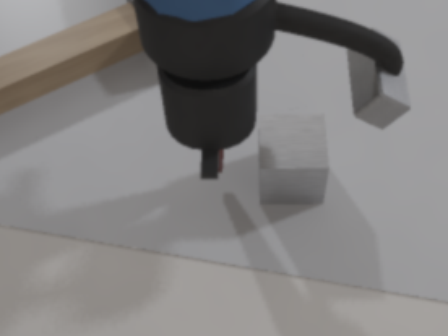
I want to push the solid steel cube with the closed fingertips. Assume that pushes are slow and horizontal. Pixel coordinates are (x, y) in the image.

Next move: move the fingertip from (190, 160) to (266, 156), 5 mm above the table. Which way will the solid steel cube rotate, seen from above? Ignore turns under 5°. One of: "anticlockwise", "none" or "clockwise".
clockwise
